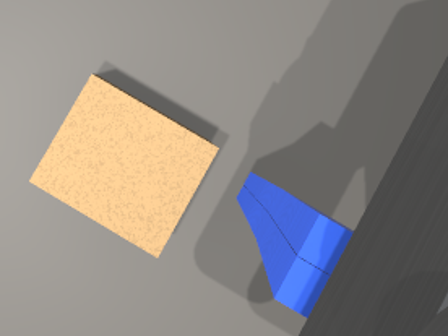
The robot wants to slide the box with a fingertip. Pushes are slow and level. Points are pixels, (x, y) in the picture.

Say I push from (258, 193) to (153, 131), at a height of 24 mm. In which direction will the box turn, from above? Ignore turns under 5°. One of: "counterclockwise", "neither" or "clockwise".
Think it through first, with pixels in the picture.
In the picture, it goes mostly left.
The center of mass is at (124, 158).
The push's line passes above the center of mass.
Pushing left, above the center of mass, turns it counterclockwise.
Answer: counterclockwise
